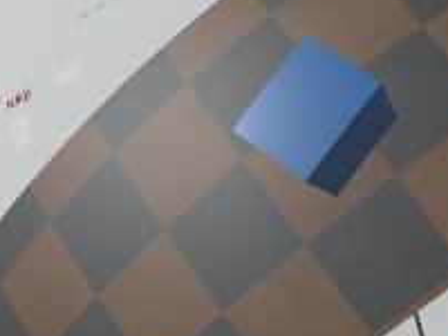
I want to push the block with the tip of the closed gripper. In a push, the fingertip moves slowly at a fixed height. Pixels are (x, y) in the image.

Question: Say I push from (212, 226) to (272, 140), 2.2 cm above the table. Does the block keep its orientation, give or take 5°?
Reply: No.
